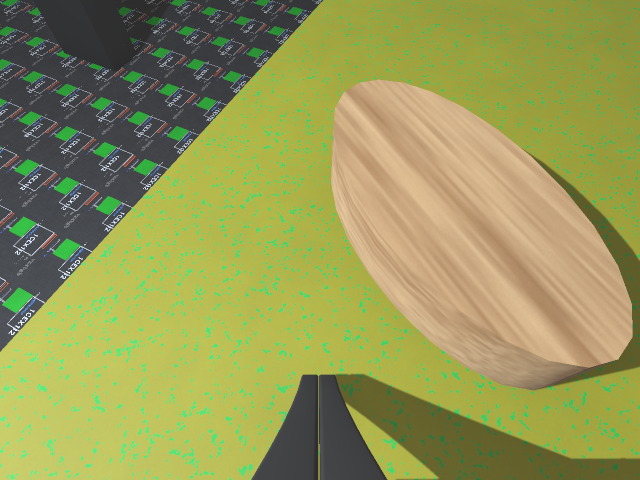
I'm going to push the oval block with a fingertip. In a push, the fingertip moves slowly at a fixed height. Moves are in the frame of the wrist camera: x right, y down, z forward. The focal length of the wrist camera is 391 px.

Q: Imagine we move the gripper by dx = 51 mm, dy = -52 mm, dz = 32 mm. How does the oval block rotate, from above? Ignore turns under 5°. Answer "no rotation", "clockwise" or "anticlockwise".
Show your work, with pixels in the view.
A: The push goes from (318, 380) to (423, 251).
In the view, it goes mostly up.
The center of mass is at (446, 216). Projected to the push's height, it's at (441, 227).
The push's line passes through the center of mass.
Pushing up, through the center of mass, slides it with almost no turn.
Answer: no rotation

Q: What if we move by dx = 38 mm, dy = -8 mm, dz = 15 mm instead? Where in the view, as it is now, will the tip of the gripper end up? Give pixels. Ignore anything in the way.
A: (405, 351)

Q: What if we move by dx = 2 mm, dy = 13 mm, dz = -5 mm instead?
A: (323, 416)

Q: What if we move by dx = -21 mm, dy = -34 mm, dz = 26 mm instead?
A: (274, 288)
